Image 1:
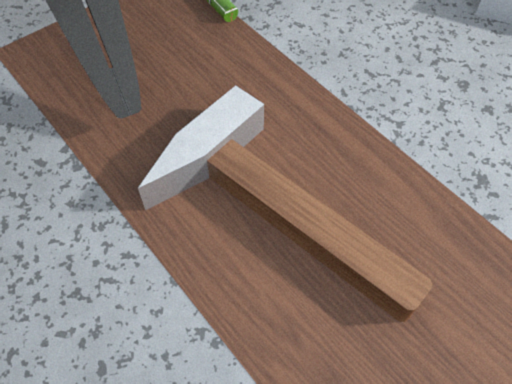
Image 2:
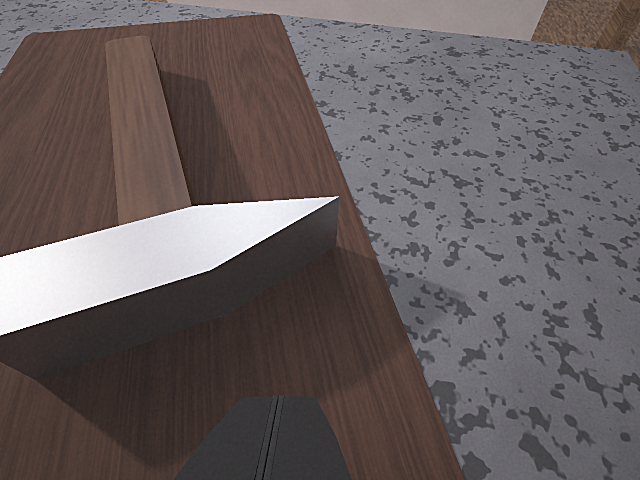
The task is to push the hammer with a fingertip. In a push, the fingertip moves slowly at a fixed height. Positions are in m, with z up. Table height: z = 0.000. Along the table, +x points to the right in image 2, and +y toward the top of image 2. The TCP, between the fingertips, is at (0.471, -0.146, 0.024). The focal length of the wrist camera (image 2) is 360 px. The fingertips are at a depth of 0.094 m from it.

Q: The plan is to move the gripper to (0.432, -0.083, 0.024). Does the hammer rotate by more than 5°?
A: Yes

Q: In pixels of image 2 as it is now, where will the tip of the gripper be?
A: (186, 222)
